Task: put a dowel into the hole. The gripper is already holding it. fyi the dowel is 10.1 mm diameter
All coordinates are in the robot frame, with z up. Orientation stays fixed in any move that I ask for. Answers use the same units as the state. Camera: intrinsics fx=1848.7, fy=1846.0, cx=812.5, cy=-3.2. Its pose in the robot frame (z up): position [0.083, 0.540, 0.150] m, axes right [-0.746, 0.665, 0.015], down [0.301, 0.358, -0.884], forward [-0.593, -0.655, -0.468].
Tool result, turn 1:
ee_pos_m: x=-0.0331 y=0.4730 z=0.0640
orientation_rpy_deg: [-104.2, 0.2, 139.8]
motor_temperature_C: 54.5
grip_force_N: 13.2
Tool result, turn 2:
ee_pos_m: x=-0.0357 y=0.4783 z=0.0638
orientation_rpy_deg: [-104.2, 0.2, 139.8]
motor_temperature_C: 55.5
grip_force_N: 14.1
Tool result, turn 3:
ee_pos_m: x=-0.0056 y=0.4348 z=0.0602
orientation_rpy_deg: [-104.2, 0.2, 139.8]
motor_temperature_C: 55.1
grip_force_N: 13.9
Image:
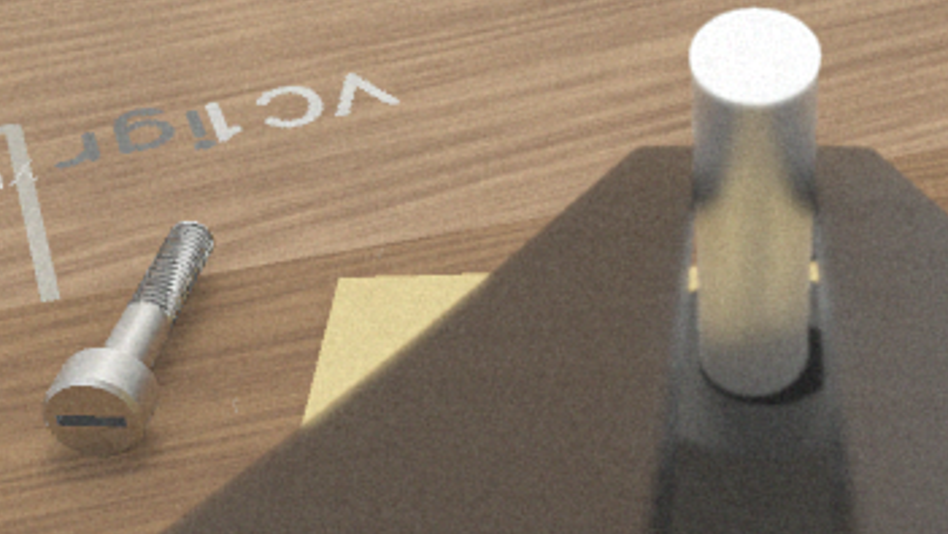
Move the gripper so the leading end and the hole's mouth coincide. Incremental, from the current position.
x=-0.0014 y=0.0005 z=-0.0015
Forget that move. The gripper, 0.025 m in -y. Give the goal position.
x=-0.0056 y=0.4098 z=0.0602
